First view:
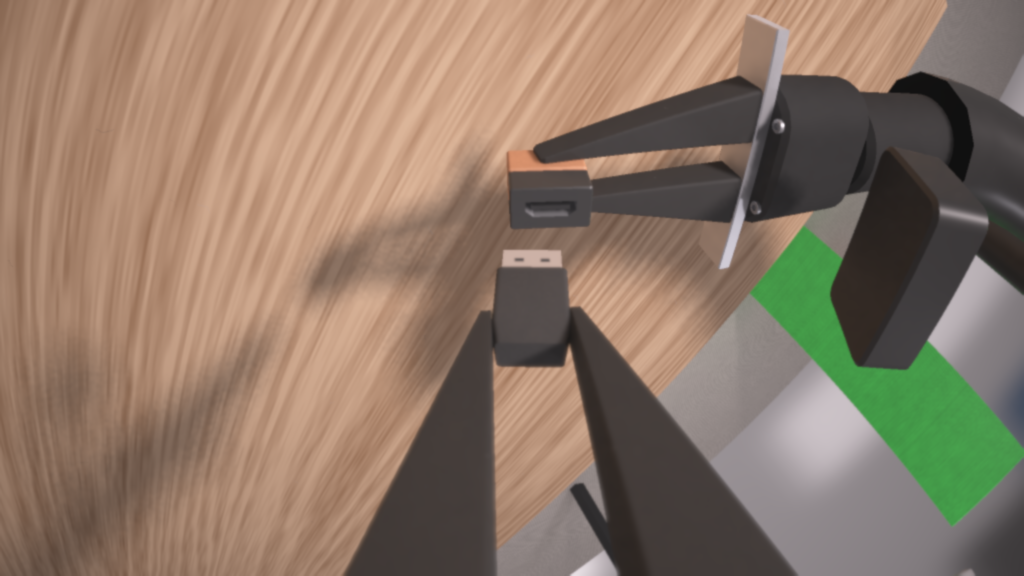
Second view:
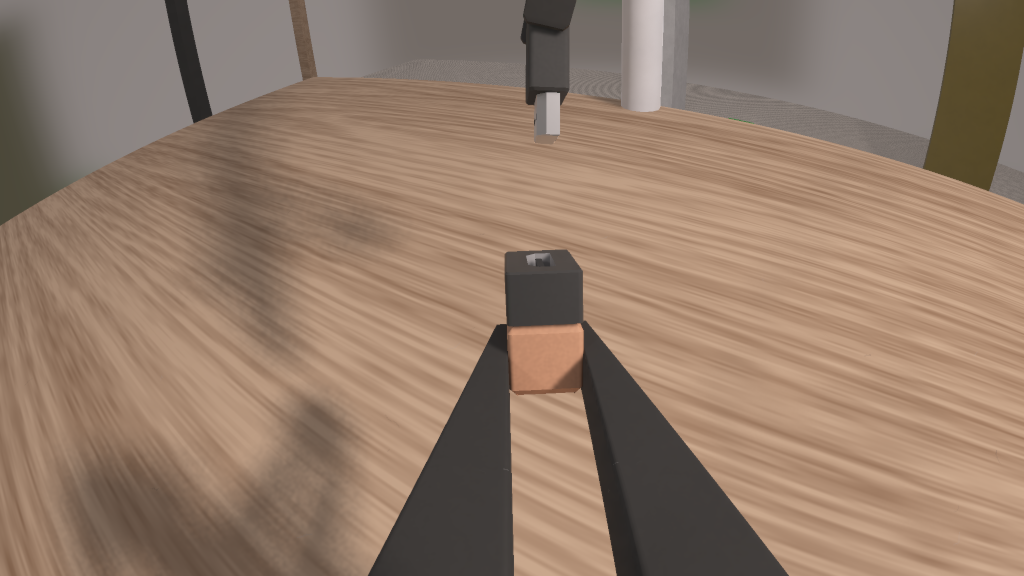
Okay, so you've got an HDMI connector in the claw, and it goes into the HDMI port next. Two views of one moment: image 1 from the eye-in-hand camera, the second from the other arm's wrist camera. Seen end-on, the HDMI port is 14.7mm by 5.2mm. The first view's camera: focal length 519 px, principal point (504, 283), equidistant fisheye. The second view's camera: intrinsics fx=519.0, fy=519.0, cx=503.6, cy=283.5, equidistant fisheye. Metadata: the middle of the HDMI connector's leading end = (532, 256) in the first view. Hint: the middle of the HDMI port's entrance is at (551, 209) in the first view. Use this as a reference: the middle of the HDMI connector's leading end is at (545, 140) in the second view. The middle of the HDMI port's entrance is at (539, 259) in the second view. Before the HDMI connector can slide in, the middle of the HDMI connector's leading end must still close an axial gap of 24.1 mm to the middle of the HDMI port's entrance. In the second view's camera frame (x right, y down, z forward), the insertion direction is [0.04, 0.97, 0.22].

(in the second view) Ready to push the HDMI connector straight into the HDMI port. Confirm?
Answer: Not yet. Swing the HDMI connector's tail end 3° to the left and 5° toward the viewer, pivoting on its tip. Shift the HDMI connector 2 mm to the left and 7 mm toward the viewer. Then guide it straight in.
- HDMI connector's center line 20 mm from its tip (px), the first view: (531, 311)
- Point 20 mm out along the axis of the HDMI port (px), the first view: (559, 253)
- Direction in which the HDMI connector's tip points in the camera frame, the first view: [0.05, -0.64, 0.77]
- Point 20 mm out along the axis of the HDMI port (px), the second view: (536, 159)
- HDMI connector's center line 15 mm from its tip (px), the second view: (546, 71)
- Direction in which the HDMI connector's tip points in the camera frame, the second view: [-0.01, 0.99, 0.14]
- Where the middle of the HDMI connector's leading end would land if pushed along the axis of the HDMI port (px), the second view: (549, 253)
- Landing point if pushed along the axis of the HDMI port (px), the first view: (525, 202)
